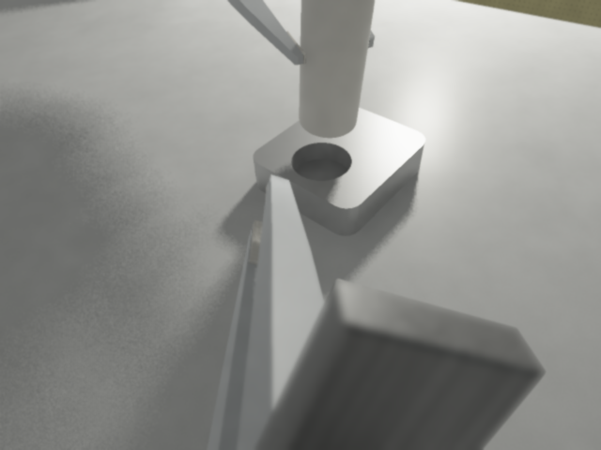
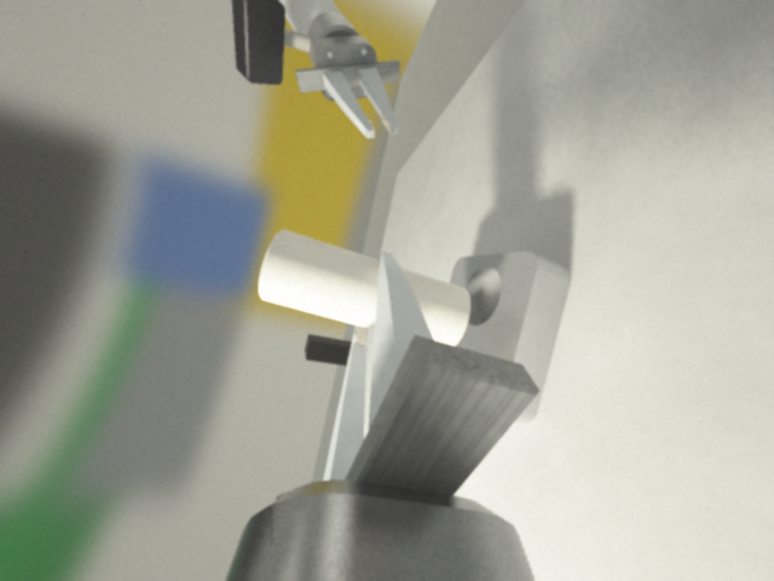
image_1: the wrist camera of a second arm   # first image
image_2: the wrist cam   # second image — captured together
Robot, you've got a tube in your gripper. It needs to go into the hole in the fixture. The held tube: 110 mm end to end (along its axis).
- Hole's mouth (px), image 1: [321, 160]
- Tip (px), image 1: [327, 118]
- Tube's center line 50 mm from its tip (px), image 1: [333, 52]
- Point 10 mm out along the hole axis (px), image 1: [321, 149]
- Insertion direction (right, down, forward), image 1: [0.03, 0.70, 0.72]
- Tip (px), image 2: [453, 317]
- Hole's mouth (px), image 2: [479, 295]
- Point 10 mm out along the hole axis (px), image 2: [467, 292]
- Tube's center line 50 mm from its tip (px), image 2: [377, 295]
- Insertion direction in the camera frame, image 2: [0.92, 0.22, 0.32]
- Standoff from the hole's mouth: 20.9 mm
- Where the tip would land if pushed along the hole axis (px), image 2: [480, 324]
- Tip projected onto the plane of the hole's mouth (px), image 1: [327, 143]
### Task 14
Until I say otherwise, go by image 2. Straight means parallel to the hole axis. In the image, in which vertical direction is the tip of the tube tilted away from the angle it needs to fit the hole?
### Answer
Down
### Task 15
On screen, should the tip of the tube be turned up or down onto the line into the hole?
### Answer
up
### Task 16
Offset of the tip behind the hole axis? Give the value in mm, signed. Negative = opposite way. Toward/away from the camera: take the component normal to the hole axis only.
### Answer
-9.2
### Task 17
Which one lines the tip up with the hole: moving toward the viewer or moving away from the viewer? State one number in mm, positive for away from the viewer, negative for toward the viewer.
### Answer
+9.2
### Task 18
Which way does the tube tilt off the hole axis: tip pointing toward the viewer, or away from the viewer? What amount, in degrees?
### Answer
Toward, 7°
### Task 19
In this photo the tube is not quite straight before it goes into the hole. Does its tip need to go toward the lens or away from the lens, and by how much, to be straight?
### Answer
Away from the lens, 7°
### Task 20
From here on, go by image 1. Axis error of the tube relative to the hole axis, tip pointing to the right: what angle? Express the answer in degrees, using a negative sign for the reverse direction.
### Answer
-3
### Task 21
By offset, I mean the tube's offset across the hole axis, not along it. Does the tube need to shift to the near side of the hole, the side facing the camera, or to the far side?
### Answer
near
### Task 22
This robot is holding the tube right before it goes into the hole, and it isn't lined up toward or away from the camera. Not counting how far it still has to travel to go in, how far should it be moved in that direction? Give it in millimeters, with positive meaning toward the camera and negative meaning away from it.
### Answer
+19.9 mm
